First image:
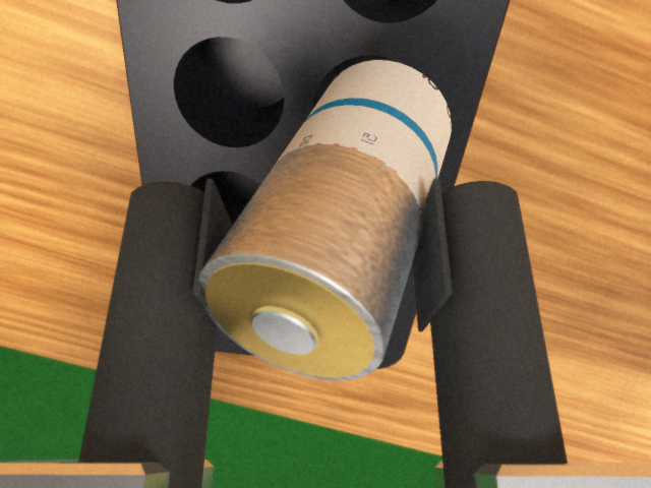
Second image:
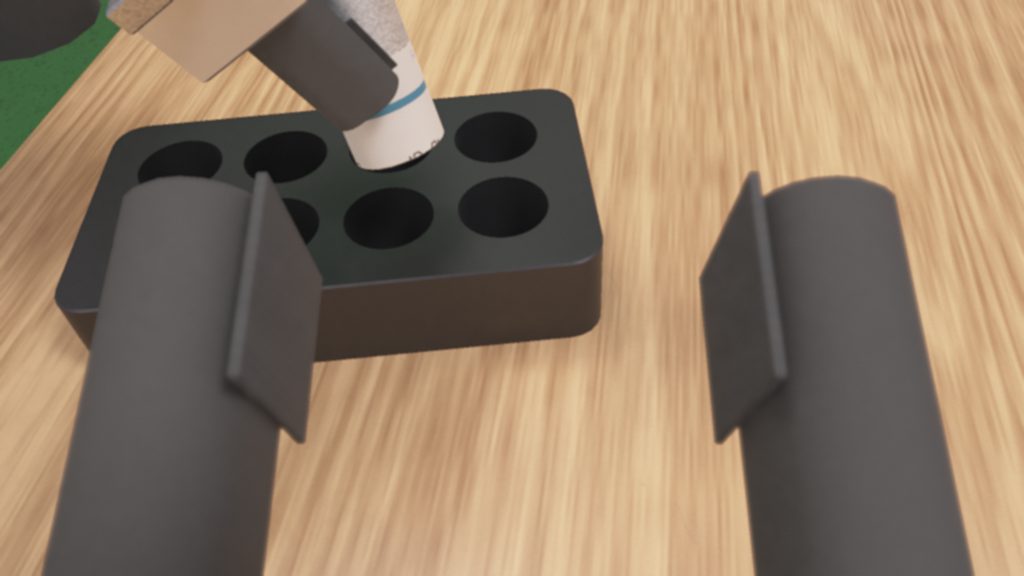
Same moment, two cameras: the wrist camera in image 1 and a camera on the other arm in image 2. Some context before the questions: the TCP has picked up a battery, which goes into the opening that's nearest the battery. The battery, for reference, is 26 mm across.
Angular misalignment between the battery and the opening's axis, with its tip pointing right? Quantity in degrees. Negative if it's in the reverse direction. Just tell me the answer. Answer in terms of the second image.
10.4
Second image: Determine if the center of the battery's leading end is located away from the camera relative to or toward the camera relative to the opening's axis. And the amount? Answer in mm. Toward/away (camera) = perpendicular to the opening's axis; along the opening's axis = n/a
Toward, 3 mm
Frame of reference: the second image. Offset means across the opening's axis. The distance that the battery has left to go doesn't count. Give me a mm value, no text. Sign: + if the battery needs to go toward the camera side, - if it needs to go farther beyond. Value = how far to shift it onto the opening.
-3
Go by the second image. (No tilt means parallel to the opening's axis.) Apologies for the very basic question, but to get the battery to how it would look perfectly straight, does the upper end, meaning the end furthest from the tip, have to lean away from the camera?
No
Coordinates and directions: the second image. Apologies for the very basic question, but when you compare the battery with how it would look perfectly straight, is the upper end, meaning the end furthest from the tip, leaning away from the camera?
Yes
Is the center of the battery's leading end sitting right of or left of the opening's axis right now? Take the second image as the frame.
Right
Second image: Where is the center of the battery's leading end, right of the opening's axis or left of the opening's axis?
Right
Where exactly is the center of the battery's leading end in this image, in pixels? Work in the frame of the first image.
(384, 123)
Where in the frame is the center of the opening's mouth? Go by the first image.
(367, 112)
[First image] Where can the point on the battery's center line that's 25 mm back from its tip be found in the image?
(345, 203)
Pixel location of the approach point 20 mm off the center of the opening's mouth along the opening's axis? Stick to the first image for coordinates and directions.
(369, 144)
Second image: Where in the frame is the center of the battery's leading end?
(400, 147)
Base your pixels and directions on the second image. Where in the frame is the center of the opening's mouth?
(388, 217)
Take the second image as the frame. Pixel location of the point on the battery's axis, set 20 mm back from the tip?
(373, 81)
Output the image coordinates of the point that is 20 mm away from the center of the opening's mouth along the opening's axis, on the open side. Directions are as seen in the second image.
(377, 166)
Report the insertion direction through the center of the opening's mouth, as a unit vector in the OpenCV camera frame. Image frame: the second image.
[0.06, 0.68, 0.73]
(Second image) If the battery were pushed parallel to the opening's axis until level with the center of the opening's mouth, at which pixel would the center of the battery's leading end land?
(414, 218)
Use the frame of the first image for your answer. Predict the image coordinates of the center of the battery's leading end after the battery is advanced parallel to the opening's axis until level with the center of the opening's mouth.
(379, 82)
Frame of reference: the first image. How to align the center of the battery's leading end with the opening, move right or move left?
Left
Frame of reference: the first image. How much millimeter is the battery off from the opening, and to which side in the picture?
4 mm to the right
